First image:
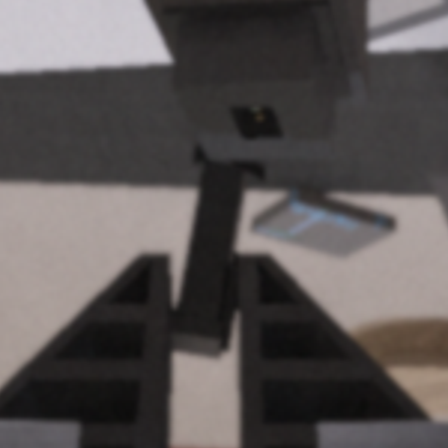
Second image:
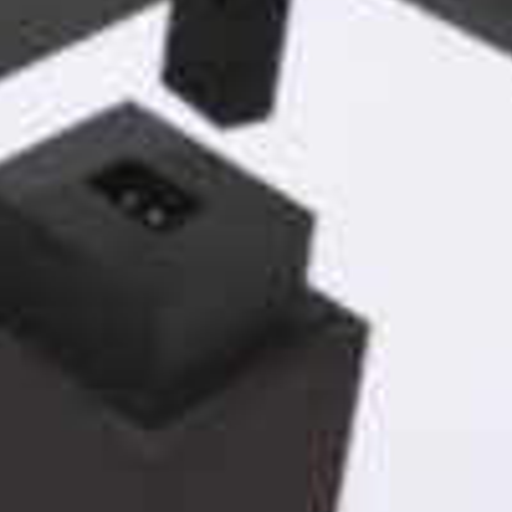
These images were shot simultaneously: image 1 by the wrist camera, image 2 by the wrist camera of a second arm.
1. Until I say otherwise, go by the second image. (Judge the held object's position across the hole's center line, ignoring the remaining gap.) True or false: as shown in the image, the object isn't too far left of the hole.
True
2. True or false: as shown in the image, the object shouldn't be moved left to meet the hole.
False
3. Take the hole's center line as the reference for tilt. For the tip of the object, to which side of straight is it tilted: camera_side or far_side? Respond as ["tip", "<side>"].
["tip", "camera_side"]
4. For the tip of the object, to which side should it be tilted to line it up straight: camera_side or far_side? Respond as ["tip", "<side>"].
["tip", "far_side"]
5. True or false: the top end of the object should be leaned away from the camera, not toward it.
False
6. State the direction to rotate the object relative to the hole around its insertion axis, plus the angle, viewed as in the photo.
counterclockwise, 11.7°
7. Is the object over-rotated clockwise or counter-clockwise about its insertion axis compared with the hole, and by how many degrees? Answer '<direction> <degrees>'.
clockwise 11.7
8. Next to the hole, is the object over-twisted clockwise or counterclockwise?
clockwise
